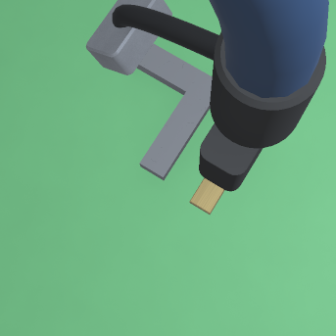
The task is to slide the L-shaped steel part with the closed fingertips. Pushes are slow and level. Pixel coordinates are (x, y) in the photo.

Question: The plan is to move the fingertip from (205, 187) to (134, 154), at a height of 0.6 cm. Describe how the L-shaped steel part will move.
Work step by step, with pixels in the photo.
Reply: In the photo, it goes mostly left.
The center of mass is at (172, 99).
The push's line passes below the center of mass.
Pushing left, below the center of mass, turns it clockwise.
Answer: It slides, and turns clockwise by about 25° (seen from above).
